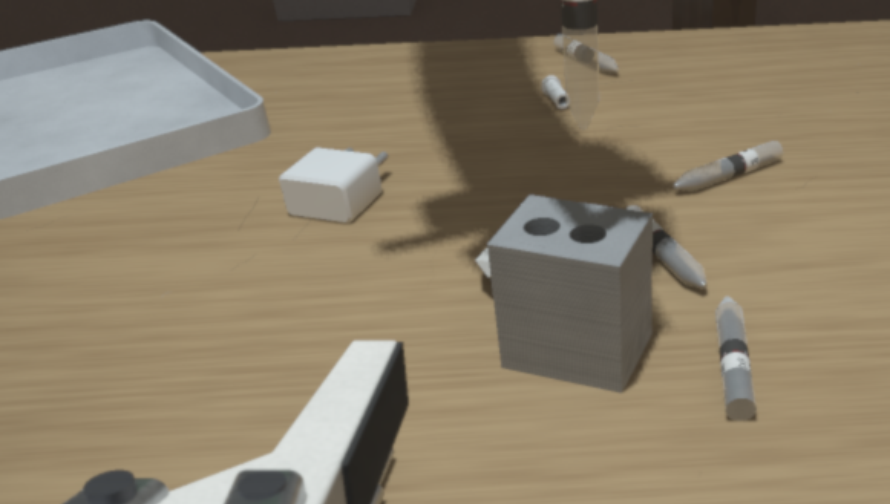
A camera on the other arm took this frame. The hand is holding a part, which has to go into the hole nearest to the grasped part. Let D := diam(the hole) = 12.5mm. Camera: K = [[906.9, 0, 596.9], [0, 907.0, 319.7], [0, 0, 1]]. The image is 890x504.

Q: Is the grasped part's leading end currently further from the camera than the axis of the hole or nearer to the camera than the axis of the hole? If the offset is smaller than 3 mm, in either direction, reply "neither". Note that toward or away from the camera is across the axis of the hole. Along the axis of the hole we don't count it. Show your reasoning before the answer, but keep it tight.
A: Leading end at [583, 128], hole at [588, 233]
Gap along the axis ≈ 36.8 mm
Pushed straight in, it lands at [588, 232]
Its miss has a component of 1.7 px further from the camera
Scale that way ≈ 1.54 px/mm
Offset = 1.7 / 1.54 = 1.1 mm
Final answer: neither
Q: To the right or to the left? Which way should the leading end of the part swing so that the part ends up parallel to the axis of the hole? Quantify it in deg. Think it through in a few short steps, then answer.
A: Leading end at [583, 128]
30 mm back along its center line: [580, 30]
If it were straight, that would be at [580, 30]
The difference has a component of 0.0 px to the right
At about 3.48 px/mm, that's 0.0 / 3.48 = 0.0 mm
Its tail end leans asin(0.0 / 30) = 0° that way
Final answer: 0°
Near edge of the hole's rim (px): [588, 243]
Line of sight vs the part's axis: 66°
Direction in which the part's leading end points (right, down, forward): [0.03, 0.81, 0.59]
